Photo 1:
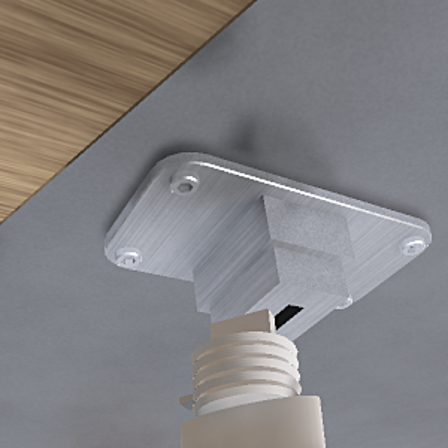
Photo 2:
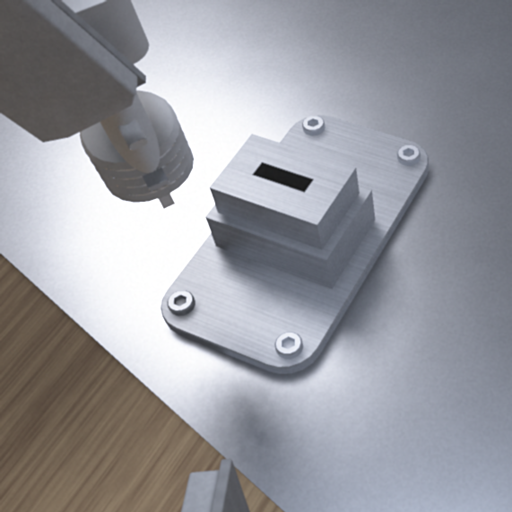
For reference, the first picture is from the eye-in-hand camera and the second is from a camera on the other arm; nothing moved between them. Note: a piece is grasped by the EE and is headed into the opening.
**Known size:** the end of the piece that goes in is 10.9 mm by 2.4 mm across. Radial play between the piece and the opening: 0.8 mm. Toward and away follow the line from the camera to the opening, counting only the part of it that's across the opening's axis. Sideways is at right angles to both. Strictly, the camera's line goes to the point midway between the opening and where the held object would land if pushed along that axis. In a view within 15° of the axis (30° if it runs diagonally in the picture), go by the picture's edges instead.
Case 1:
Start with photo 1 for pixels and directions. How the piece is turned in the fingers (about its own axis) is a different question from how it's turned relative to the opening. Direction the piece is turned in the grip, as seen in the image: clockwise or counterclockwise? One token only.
counterclockwise
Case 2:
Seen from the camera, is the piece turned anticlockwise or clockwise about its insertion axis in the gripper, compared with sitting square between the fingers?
Anticlockwise
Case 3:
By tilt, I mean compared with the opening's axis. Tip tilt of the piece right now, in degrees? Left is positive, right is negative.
-4°
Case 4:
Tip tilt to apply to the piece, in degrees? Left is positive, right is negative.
+4°
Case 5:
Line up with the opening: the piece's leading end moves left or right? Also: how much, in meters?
Right, 0.007 m
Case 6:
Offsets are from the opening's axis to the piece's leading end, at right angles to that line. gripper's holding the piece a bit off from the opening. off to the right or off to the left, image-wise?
to the left
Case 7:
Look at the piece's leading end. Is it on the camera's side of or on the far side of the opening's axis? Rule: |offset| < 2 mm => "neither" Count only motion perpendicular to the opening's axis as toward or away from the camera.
Camera's side
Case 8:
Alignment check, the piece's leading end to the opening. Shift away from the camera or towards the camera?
Away
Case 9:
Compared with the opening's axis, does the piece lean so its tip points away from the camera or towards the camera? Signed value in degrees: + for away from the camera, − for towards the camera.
2
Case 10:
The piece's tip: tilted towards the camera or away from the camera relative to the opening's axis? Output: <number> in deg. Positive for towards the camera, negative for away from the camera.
-2
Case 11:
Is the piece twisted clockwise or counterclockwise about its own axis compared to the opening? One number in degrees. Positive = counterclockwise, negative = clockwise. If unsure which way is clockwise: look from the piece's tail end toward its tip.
-35
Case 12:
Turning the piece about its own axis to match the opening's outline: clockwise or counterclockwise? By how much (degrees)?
Counterclockwise, 35°
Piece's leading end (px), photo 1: [241, 318]
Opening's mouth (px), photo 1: [279, 320]
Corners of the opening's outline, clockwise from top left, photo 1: [255, 332], [288, 304], [304, 307], [270, 335]
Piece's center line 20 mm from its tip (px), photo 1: [249, 428]
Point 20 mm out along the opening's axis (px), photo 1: [294, 411]
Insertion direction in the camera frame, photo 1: [-0.12, -0.89, 0.43]
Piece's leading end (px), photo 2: [159, 188]
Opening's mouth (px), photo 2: [282, 177]
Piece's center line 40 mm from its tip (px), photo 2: [72, 19]
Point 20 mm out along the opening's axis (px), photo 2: [265, 103]
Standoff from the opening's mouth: 0.010 m
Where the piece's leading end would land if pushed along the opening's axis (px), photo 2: [174, 222]
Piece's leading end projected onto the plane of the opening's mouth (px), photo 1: [234, 269]
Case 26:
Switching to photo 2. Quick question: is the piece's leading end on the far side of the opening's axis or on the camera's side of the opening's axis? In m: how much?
Camera's side, 0.003 m
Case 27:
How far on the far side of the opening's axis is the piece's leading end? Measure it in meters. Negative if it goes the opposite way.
-0.003
